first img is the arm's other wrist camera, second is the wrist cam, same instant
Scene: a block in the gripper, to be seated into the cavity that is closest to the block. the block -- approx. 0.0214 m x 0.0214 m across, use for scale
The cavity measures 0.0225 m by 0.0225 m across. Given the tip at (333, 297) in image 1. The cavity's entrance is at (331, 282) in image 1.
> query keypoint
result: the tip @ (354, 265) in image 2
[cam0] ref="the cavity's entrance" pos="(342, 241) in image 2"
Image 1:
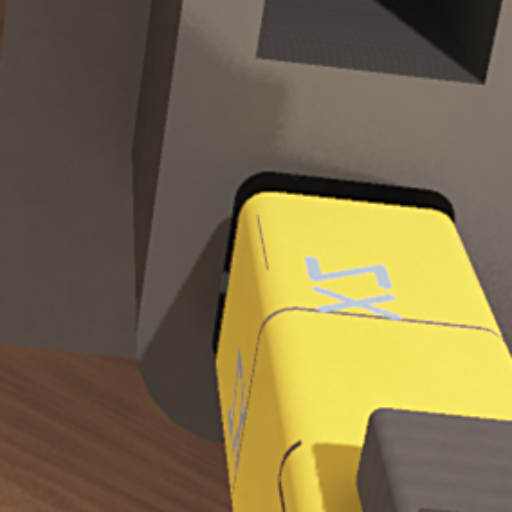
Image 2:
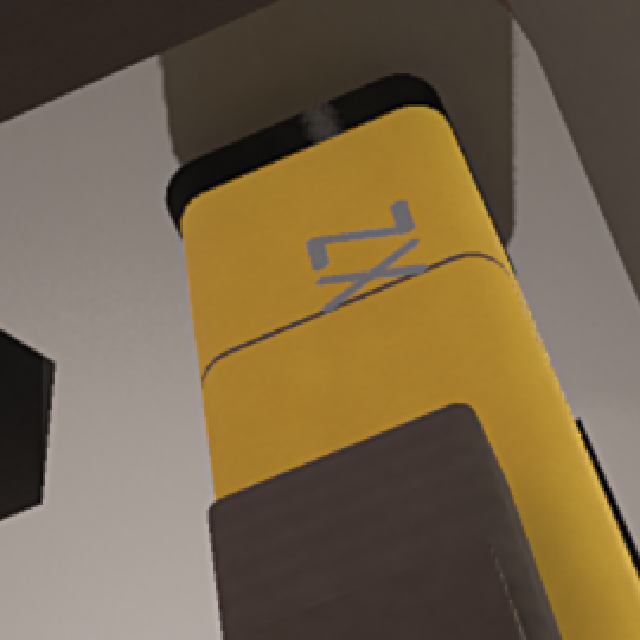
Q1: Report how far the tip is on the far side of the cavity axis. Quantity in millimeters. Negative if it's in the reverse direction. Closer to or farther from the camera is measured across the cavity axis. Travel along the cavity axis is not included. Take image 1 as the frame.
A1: 0

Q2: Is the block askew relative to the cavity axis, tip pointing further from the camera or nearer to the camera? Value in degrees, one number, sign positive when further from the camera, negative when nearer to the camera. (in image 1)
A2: 0

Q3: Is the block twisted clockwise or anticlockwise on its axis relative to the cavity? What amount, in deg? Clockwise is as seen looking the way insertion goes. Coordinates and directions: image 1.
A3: 0°
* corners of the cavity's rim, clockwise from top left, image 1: (239, 167), (461, 192), (419, 390), (207, 368)
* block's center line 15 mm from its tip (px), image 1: (351, 366)
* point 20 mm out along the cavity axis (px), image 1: (355, 372)
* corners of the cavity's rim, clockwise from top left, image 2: (150, 177), (423, 59), (529, 302), (266, 411)
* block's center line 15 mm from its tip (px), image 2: (379, 356)
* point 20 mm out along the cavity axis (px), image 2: (374, 359)
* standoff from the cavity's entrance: 4 mm
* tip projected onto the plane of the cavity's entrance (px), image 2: (348, 242)
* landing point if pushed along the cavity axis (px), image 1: (328, 279)

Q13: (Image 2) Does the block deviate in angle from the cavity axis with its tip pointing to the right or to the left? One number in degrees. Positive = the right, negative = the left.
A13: 0
